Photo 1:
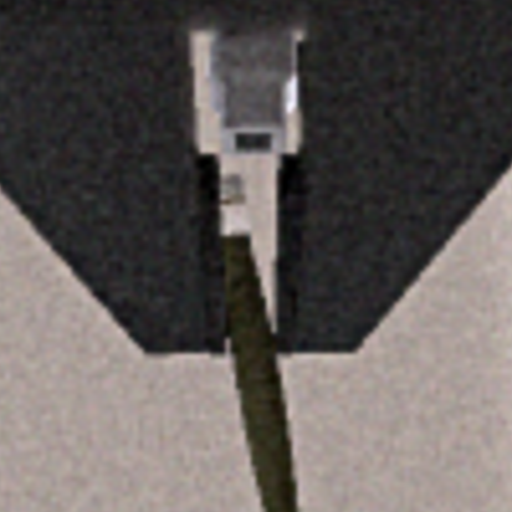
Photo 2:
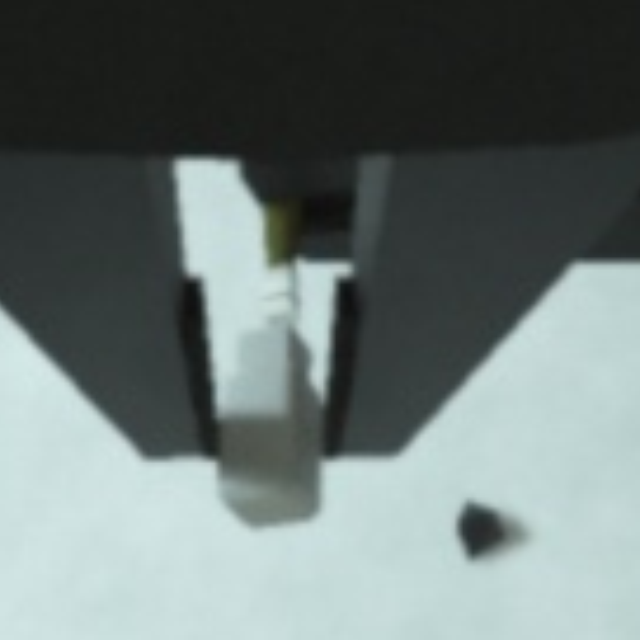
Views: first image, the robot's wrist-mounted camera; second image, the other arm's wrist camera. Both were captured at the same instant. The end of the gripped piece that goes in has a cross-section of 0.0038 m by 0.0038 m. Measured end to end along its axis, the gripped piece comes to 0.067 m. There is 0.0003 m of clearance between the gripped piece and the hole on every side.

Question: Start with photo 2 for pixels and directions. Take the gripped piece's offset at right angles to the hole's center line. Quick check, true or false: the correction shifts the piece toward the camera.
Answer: True
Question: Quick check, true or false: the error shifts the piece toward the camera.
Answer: False
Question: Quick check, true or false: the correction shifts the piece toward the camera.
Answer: True
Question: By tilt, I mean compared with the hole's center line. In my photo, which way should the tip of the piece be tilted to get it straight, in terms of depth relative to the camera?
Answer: Toward the camera
